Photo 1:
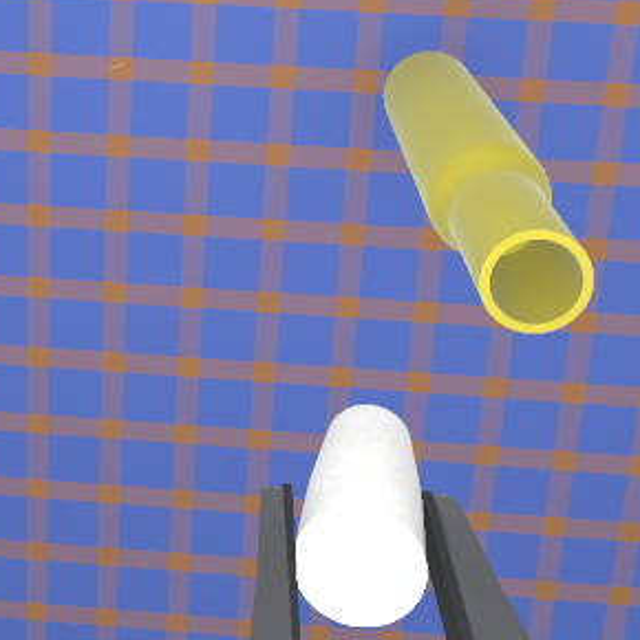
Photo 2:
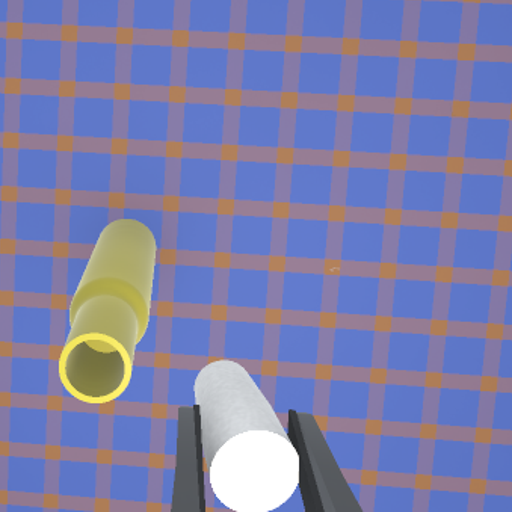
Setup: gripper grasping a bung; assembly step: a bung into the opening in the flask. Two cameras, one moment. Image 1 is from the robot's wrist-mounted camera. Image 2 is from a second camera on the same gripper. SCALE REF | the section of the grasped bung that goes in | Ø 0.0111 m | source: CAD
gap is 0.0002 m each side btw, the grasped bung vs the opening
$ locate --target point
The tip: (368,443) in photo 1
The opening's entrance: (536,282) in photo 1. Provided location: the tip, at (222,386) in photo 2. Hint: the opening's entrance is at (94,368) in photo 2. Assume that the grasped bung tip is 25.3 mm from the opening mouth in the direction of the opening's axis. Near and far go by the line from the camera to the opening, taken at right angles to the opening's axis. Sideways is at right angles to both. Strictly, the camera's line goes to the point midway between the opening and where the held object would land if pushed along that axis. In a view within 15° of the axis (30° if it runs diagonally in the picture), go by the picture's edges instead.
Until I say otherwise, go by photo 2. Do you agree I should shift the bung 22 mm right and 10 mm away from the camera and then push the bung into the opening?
No. That move goes the wrong way. Swing the bung's tail end 7.5° left and 3.2° towards the camera, pivoting on its tip. Move the bung 22 mm left and 10 mm away from the camera. Then guide it straight in.
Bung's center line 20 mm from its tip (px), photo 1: (360,548)
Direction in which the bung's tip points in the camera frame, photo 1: [0.19, -0.19, 0.96]
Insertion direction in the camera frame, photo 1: [0.07, -0.26, 0.96]
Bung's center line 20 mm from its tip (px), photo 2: (250,459)
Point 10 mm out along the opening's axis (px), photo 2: (89,390)
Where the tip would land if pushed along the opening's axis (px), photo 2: (214,330)
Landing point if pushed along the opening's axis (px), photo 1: (350,337)
